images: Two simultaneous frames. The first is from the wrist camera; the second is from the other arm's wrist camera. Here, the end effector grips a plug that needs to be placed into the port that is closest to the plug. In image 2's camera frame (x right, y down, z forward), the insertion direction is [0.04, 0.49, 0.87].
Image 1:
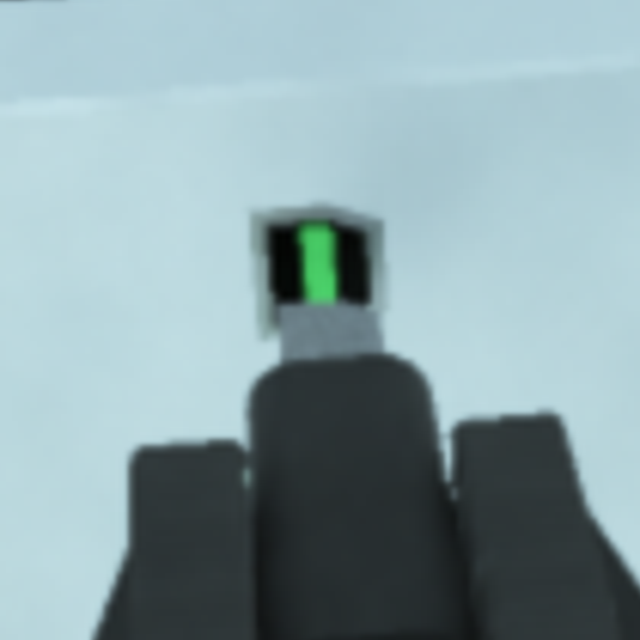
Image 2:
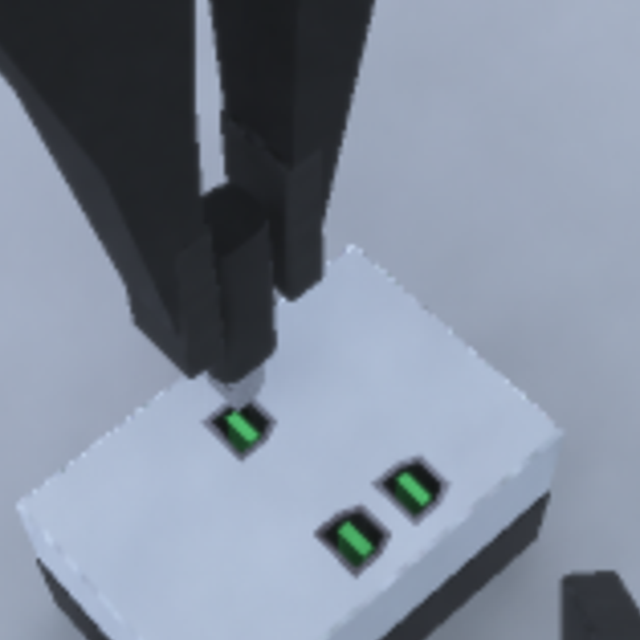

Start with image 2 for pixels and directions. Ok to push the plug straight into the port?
Yes. It's lined up and straight, so slide it straight in.
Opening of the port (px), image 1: (319, 270)
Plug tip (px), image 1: (331, 349)
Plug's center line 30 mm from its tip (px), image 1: (356, 555)
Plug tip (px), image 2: (238, 384)
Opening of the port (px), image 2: (242, 424)
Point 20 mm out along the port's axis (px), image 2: (236, 369)
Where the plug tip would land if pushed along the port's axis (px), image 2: (242, 423)
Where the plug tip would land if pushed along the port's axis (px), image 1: (321, 268)

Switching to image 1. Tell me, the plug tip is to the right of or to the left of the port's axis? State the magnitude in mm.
Right, 0.2 mm

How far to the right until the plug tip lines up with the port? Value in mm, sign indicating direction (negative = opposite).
-0.2
